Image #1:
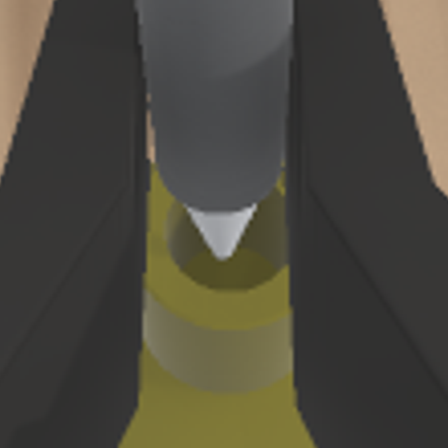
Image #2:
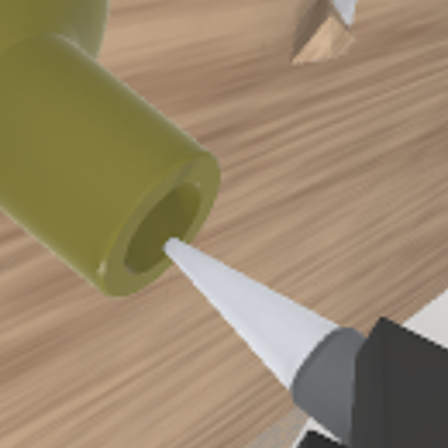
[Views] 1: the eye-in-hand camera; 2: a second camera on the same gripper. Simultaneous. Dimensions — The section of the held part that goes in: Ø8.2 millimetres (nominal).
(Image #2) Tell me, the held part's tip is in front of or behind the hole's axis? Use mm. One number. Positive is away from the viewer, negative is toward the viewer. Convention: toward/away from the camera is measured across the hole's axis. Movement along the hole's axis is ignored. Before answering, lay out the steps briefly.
Image #2: tip at (169, 243), hole at (164, 229)
Image #1: tip at (222, 249), hole at (230, 229)
Let g be the gap along the axis, d the offset away from image #2's camera, and s the offset downward in image #2
s ≈ 0.8 mm
In image #2 it looks 1.3 mm out along the axis: 0.93 g + 0.36 d = 1.3
In image #1 it looks -1.7 mm out along the axis: 0.37 g + 0.8 d - 0.47 s = -1.7
Solving: g = 2.5 mm, d = -2.8 mm
So: -2.8
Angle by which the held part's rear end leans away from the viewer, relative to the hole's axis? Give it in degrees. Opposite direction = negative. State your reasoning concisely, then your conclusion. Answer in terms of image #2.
Tip at (169, 243)
20 mm back along its center line: (322, 365)
If it were straight, that would be at (321, 366)
The difference has a component of 0.4 px toward the viewer
At about 1.93 px/mm, that's 0.4 / 1.93 = 0.2 mm
Its rear end leans asin(0.2 / 20) = 1° that way, so its tip points away from the viewer
So: -1
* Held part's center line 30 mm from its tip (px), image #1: (218, 96)
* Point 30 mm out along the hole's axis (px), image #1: (234, 74)
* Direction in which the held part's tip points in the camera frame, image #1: [0.01, 0.41, 0.91]
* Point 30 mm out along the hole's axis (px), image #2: (388, 409)
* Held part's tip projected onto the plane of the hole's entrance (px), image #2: (150, 228)
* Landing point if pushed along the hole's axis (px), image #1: (222, 259)
